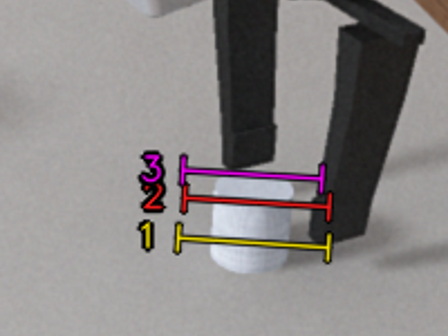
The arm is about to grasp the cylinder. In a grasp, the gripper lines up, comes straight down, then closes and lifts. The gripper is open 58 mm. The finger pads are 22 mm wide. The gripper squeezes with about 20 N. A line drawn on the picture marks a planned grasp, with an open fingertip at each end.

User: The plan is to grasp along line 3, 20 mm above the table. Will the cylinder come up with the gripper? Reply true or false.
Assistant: false
